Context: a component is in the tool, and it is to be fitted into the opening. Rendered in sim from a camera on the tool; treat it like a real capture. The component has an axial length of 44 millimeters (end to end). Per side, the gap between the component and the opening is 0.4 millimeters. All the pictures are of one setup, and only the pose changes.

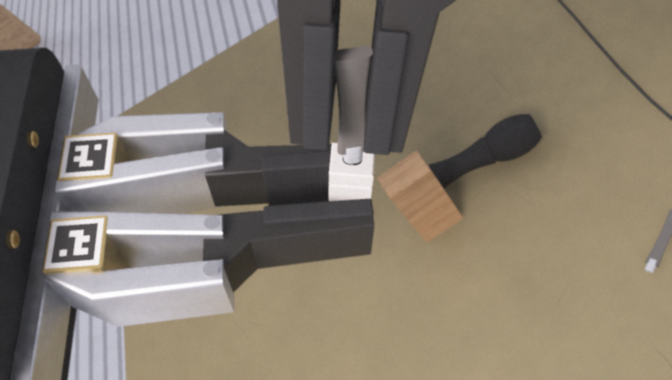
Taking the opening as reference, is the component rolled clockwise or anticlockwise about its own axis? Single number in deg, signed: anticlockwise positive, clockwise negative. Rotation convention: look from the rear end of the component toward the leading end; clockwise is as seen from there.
+12

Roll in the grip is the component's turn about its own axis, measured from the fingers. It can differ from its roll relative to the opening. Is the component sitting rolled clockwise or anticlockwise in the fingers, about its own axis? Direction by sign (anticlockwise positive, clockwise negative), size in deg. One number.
+13

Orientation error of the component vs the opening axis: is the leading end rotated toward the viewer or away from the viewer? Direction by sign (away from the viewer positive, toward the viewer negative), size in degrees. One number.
+5

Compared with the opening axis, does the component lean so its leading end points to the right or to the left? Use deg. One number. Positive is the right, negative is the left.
+2

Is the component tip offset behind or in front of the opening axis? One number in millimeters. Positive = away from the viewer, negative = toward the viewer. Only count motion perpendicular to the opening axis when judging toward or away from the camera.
-9.2

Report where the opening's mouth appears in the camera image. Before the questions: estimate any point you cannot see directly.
[352, 159]

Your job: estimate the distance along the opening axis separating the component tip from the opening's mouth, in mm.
14.4 mm

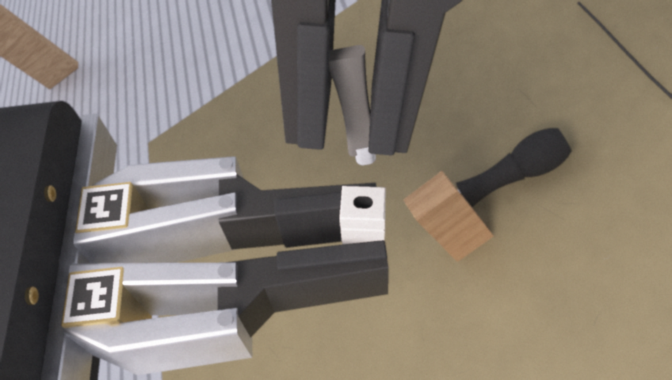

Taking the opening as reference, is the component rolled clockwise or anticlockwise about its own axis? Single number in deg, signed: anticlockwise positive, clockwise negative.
+10

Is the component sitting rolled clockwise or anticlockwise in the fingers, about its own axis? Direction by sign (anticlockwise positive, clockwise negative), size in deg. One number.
+11

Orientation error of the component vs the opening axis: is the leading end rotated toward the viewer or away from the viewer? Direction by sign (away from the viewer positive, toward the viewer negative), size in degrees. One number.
+5

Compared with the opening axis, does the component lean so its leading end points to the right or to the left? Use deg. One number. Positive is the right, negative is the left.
+5

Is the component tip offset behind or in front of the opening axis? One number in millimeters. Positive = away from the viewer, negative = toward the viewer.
+2.0

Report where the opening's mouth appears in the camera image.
[363, 202]

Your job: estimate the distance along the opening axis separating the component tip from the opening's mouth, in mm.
19.6 mm

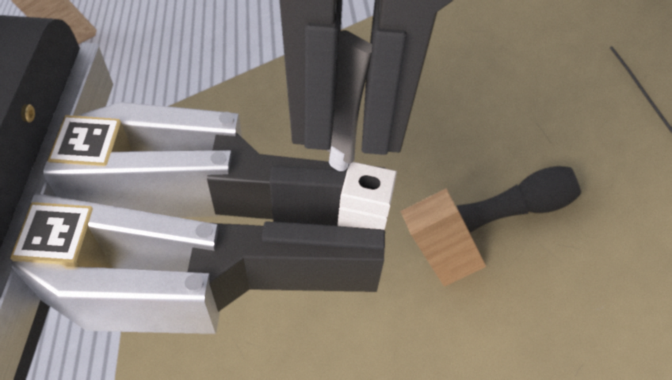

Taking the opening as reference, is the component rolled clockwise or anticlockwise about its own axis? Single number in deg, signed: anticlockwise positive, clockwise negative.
-23

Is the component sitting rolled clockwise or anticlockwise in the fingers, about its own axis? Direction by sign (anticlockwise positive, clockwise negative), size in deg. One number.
-31

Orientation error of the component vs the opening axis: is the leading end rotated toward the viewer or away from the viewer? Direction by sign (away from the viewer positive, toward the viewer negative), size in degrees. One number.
+1

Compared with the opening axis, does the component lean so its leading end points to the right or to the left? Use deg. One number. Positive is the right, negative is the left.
-2

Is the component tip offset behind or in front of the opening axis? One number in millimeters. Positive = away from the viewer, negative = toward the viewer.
+4.1

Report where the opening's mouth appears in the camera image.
[369, 182]

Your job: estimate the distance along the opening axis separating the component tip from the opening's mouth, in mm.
0.6 mm

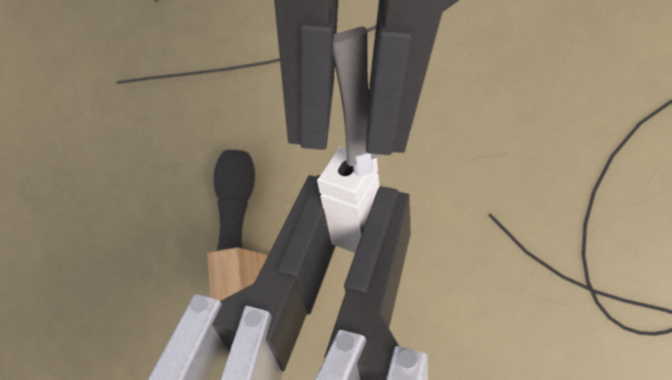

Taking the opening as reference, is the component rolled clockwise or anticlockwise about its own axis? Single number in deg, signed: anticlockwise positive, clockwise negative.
-45

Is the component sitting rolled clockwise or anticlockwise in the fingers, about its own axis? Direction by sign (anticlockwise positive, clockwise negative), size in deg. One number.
+22

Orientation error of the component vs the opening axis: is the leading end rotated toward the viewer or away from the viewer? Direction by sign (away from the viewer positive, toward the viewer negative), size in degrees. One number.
0

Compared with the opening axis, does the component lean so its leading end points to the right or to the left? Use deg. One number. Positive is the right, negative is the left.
0

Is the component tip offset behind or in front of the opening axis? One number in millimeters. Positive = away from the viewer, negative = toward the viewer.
-1.7

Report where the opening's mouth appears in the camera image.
[347, 168]

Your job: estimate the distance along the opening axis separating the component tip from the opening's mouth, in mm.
0.2 mm

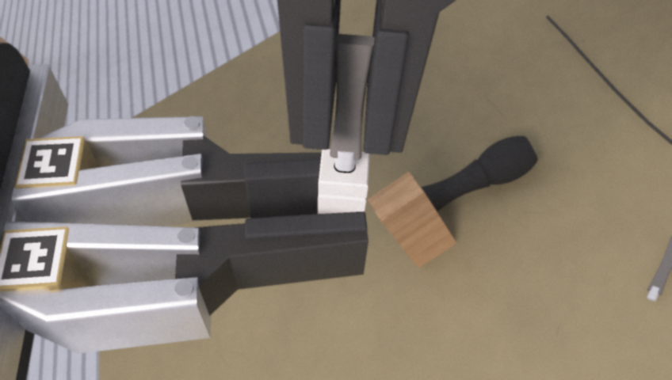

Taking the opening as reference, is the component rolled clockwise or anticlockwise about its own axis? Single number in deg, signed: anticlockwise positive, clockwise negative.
0

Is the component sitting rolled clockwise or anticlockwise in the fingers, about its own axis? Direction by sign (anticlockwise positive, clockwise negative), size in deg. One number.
0

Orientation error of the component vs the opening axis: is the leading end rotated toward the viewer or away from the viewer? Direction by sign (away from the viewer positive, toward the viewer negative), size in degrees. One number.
0

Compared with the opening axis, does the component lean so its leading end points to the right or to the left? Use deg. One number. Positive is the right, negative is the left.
0

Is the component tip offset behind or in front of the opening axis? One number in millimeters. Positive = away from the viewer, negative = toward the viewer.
0.0

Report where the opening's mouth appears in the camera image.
[344, 166]

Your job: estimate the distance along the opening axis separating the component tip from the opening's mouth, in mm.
0.4 mm

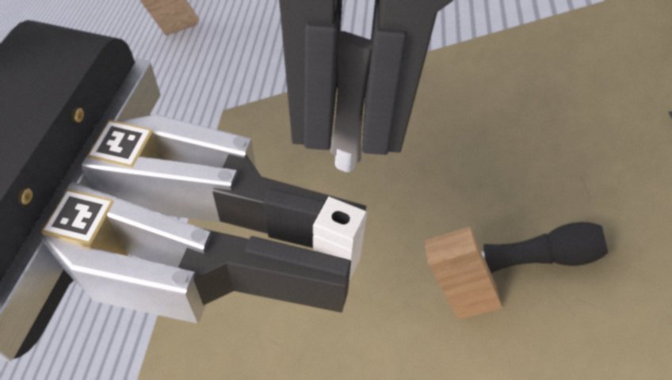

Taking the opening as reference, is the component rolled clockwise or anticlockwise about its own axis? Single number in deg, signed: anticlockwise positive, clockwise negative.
0

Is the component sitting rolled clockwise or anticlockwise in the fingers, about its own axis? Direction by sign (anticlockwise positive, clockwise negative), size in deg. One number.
-20

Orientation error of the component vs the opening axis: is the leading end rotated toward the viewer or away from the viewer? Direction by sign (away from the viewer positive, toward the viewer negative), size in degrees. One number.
0

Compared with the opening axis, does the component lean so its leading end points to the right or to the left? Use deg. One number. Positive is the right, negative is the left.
0

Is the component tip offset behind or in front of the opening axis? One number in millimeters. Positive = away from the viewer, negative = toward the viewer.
-0.3

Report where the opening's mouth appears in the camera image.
[340, 217]

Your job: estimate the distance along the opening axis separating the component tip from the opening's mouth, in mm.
27.4 mm

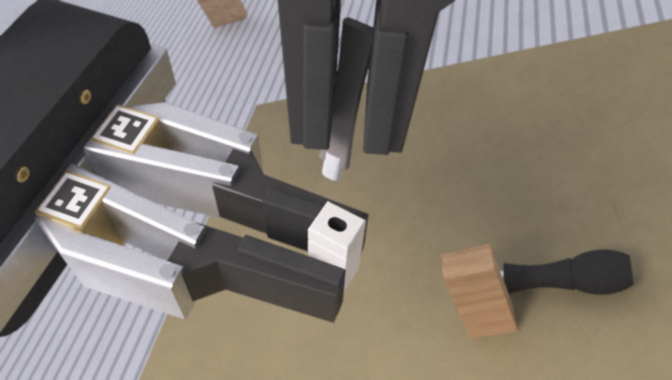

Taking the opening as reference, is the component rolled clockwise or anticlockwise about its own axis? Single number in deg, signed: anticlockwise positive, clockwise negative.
0

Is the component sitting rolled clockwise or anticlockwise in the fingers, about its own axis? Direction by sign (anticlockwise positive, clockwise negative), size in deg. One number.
-25

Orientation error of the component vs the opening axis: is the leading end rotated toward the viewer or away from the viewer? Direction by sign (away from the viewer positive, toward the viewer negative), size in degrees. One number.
-11

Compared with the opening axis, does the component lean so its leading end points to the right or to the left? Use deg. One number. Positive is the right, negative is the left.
-6

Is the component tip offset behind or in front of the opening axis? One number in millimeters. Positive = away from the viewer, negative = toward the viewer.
+2.0

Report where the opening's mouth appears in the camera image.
[337, 224]

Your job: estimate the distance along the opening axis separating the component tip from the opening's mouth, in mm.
22.1 mm

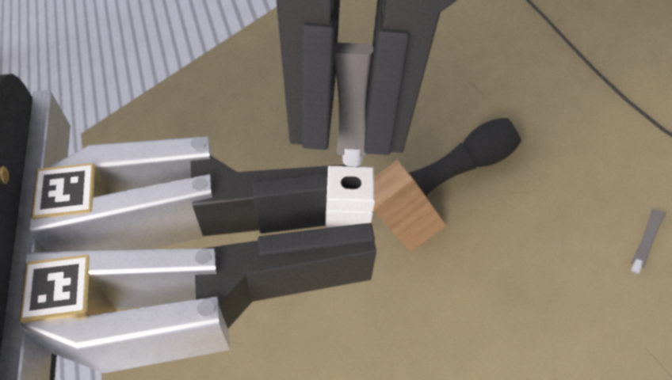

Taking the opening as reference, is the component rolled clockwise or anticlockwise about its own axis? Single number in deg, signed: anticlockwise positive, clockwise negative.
-4

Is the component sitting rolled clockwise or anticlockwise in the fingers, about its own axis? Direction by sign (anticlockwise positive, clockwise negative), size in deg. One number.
0

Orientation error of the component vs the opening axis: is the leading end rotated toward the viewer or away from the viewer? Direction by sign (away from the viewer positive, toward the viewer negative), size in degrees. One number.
+3

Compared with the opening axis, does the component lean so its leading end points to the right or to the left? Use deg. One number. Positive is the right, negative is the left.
+3

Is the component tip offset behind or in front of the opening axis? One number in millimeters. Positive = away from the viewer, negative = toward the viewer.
+1.2

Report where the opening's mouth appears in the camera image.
[351, 182]

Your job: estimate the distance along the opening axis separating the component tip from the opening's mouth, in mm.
9.2 mm
